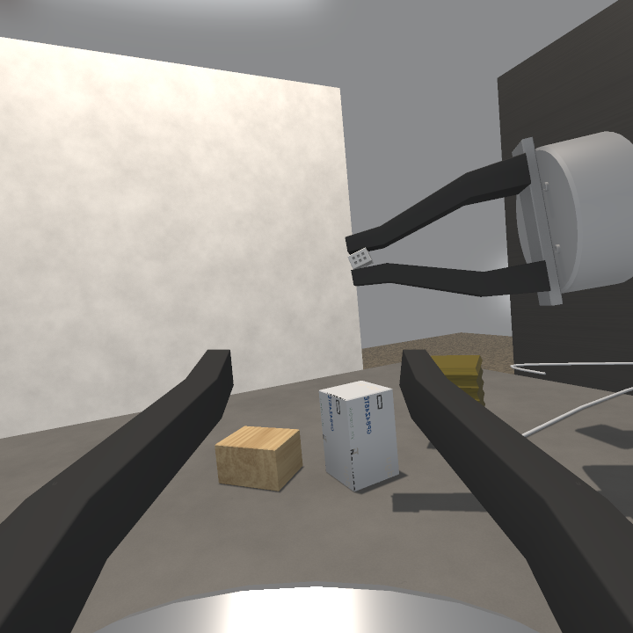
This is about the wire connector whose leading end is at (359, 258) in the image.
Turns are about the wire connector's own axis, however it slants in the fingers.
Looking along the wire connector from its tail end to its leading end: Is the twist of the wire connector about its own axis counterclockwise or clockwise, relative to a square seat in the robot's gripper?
clockwise
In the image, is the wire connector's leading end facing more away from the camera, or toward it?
toward
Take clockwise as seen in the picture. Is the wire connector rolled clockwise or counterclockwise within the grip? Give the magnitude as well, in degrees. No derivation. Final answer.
15 degrees counterclockwise
